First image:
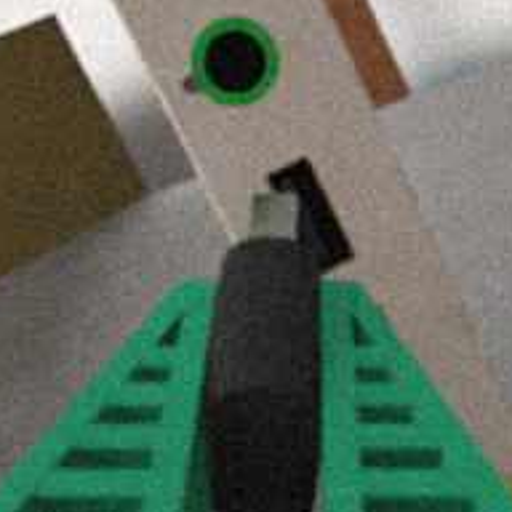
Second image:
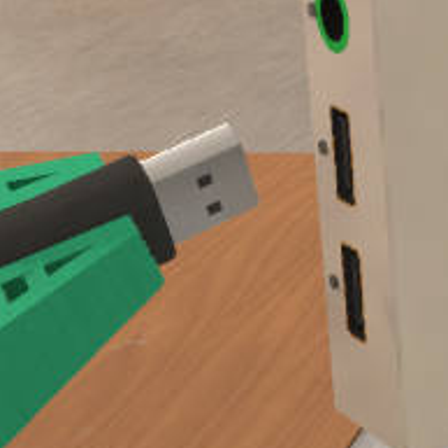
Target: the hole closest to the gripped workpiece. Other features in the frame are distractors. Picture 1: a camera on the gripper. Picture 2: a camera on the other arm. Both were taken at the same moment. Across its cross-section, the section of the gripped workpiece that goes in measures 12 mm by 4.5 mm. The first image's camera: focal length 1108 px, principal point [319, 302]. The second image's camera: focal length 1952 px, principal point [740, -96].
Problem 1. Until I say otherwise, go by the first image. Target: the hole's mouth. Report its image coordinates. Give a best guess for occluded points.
[310, 216]
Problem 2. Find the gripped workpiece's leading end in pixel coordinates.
[275, 246]
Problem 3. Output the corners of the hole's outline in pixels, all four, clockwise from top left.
[265, 176], [306, 155], [355, 256], [314, 276]
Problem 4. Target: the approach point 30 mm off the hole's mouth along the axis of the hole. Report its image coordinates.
[330, 265]
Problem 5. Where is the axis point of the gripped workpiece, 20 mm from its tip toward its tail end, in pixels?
[268, 358]
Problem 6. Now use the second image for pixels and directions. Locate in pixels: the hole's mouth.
[343, 156]
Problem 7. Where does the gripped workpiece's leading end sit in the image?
[245, 163]
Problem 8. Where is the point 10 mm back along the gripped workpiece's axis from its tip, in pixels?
[171, 198]
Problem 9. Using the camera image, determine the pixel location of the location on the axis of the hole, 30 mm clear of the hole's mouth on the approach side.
[118, 211]
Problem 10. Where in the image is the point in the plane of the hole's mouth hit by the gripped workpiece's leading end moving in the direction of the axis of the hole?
[327, 144]
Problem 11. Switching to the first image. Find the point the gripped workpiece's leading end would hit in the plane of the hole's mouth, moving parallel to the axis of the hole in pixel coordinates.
[272, 229]
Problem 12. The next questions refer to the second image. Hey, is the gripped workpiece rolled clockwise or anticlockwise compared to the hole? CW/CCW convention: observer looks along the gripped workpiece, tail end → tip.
Clockwise
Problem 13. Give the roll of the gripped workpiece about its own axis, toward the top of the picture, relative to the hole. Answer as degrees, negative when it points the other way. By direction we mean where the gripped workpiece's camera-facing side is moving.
-25
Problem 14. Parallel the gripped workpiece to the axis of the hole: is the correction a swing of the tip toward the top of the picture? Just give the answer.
No
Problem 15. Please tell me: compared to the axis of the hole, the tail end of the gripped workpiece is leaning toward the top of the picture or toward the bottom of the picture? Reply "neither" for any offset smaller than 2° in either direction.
Down
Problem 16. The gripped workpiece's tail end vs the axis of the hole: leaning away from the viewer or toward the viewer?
Away
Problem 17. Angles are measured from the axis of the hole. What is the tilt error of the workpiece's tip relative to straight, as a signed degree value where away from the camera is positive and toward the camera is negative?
-16°
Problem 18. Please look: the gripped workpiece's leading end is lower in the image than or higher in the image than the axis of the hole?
Higher
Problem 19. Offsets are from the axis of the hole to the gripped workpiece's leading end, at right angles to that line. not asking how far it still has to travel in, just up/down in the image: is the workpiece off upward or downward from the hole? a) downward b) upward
b
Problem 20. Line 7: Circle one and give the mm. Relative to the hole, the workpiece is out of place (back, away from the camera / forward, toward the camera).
Back, away from the camera, 4 mm
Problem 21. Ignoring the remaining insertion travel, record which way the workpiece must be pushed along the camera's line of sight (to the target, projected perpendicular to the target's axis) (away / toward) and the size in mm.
Toward, 4 mm
